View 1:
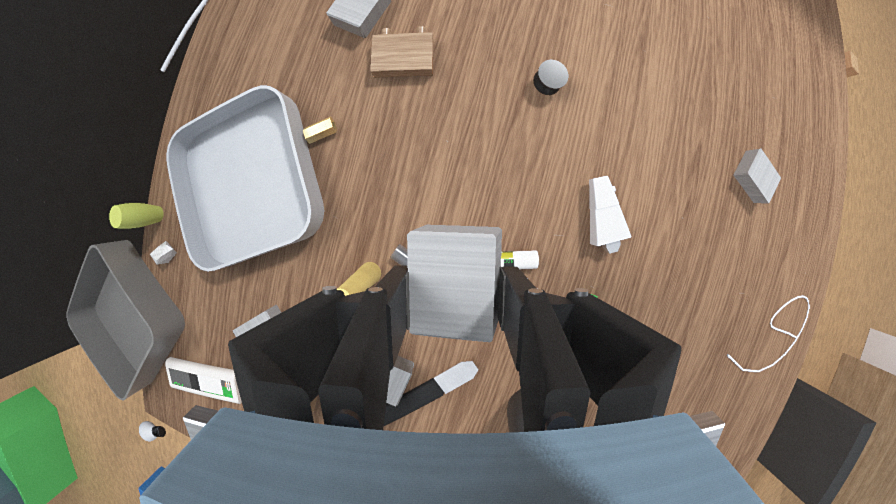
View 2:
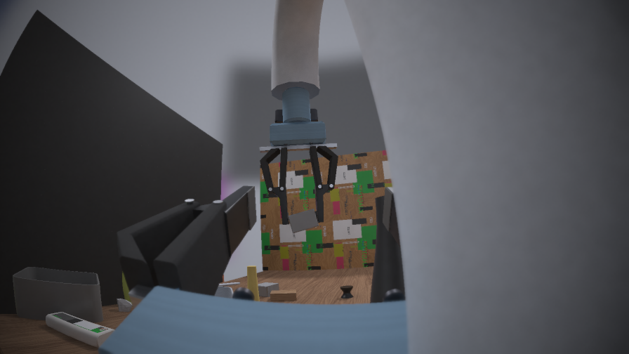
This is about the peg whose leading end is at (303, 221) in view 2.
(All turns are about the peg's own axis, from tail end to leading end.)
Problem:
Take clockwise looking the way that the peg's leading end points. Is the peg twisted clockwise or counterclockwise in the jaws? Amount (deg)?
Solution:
12.4° clockwise

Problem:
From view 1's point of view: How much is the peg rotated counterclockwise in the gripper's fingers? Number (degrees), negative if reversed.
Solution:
-12.4
